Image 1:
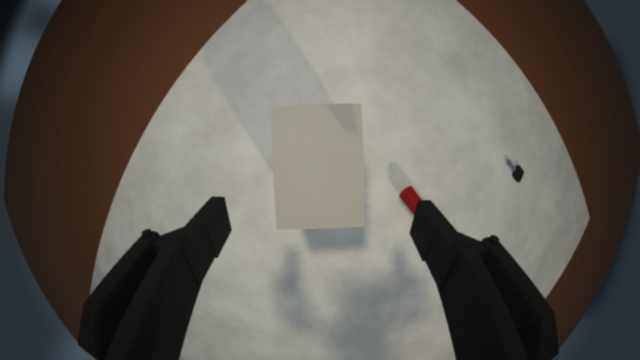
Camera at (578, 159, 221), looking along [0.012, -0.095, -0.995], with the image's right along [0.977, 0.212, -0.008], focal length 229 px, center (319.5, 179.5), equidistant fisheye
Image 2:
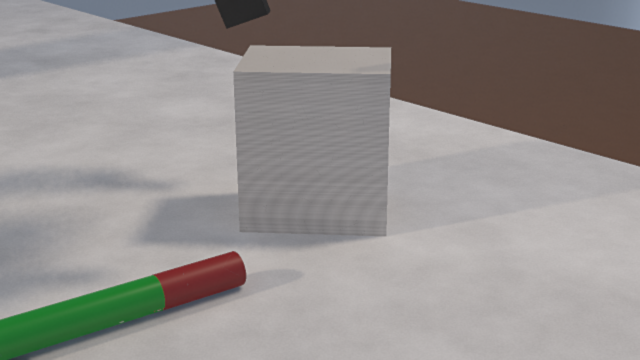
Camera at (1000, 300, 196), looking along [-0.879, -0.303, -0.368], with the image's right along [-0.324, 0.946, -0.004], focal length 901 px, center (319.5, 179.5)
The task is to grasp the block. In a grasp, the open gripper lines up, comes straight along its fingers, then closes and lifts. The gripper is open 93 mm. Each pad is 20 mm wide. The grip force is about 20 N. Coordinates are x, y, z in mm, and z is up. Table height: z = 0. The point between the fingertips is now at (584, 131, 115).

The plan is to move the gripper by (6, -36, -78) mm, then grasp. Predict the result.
The fingers miss it, and close on air.

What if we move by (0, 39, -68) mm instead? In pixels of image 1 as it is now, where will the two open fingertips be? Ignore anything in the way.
(271, 144) and (391, 147)

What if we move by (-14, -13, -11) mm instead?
(212, 225) and (376, 230)

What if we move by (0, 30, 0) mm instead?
(237, 155) and (427, 159)

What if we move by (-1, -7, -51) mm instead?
(253, 206) and (381, 209)

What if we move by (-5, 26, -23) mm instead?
(241, 160) and (401, 163)

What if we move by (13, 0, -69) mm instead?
(278, 197) and (395, 198)

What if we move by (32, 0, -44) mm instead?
(298, 209) and (428, 209)

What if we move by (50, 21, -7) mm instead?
(334, 194) and (485, 194)
